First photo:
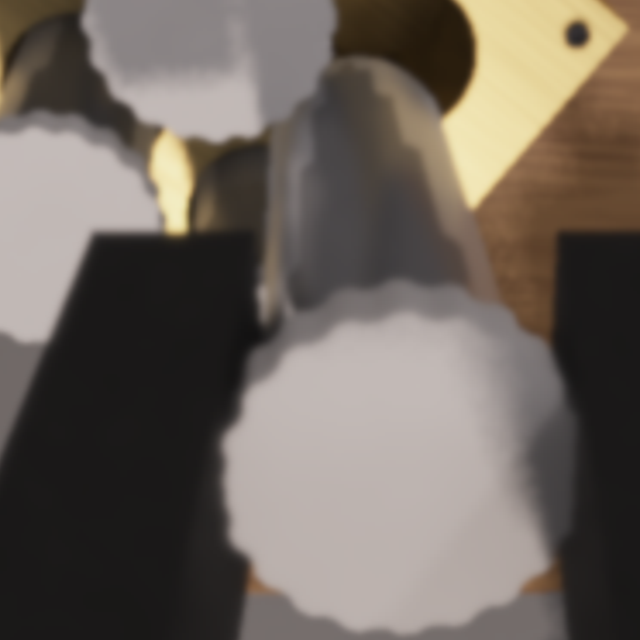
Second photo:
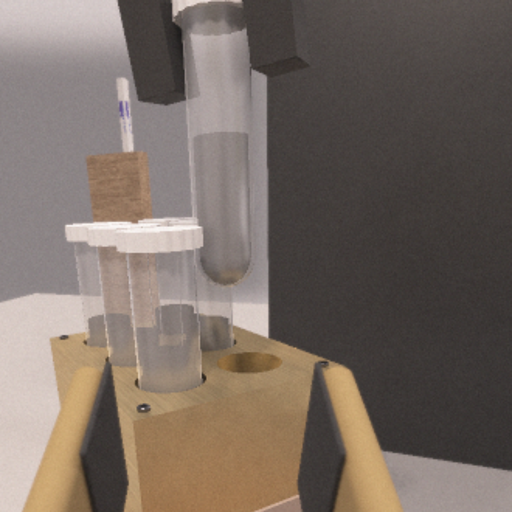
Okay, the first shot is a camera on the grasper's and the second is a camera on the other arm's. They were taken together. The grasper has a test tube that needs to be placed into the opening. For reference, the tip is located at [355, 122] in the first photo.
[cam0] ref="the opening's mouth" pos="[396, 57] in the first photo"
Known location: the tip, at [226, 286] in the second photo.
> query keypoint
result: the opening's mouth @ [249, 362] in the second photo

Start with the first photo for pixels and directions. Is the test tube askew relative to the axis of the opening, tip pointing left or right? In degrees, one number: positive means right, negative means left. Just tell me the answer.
1

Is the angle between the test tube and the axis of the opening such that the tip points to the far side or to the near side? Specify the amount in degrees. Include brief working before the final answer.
If it were straight, the test tube would be seen about 20° from end-on
It's seen about 17° from end-on
Its tail end leans 20 - 17 = 3° to the near side, so its tip points to the far side
=> 3° to the far side

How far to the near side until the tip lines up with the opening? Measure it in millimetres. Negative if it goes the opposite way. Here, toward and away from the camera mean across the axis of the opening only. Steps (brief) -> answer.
The first photo: tip at [355, 122], opening at [396, 57]
The second photo: tip at [226, 286], opening at [249, 362]
Let g be the gap along the axis, d the offset away from the first photo's camera, and s the offset to the right in the first photo
s ≈ -7.7 mm
In the first photo it looks 6.2 mm out along the axis: 0.32 g + 0.95 d + 0.05 s = 6.2
In the second photo it looks 27.3 mm out along the axis: 0.95 g - 0.32 d - 0.03 s = 27.3
Solving: g = 27.7 mm, d = -2.4 mm
=> -2.4

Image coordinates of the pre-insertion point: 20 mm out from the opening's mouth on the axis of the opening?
[410, 103]

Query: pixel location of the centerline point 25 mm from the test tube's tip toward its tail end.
[364, 187]

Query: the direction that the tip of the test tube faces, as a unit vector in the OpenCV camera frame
[-0.09, -0.44, 0.89]

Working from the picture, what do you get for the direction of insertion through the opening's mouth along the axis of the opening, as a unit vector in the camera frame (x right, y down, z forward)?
[-0.12, -0.49, 0.86]

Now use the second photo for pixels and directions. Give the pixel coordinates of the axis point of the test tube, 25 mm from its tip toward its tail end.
[223, 214]

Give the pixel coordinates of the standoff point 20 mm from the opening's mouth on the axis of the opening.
[248, 309]

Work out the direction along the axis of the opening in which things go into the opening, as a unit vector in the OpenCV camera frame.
[0.04, 0.95, 0.32]

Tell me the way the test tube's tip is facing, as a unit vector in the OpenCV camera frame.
[0.05, 0.97, 0.26]

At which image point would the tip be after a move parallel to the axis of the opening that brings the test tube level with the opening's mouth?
[229, 360]

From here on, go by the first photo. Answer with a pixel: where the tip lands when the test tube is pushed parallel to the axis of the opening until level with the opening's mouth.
[341, 56]

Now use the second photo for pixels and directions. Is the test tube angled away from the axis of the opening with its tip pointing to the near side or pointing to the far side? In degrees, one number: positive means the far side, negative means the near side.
-4

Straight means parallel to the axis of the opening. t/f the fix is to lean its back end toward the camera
true
